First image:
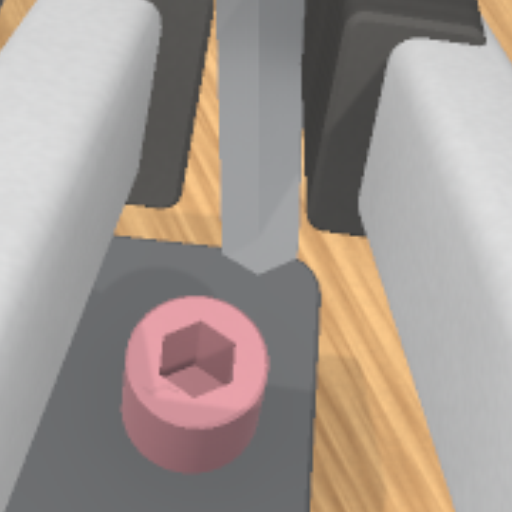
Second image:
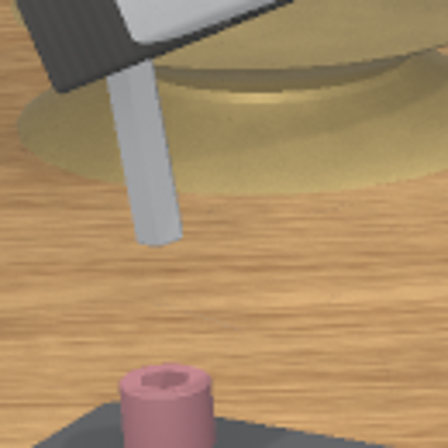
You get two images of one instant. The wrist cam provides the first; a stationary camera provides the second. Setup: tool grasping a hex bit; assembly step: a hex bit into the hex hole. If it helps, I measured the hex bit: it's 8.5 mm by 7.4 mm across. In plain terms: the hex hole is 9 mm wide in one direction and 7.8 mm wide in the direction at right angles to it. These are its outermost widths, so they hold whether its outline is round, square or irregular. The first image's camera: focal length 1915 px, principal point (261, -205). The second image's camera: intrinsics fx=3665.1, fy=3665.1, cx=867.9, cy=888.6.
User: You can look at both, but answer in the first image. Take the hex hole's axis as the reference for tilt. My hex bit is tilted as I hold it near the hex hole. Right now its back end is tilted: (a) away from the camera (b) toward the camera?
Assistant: a
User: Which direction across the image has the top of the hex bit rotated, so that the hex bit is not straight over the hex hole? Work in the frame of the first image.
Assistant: Left
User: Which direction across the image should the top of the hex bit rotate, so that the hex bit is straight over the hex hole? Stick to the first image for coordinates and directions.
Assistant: Right
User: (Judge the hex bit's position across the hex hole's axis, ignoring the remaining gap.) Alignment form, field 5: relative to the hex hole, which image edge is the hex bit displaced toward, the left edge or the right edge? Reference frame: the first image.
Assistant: Right edge
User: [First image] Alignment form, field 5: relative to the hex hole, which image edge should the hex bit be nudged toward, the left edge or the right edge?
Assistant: Left edge
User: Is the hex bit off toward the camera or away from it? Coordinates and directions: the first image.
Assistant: away
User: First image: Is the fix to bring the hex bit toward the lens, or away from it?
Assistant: Toward the lens, 1.7 mm.
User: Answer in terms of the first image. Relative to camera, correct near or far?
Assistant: Near
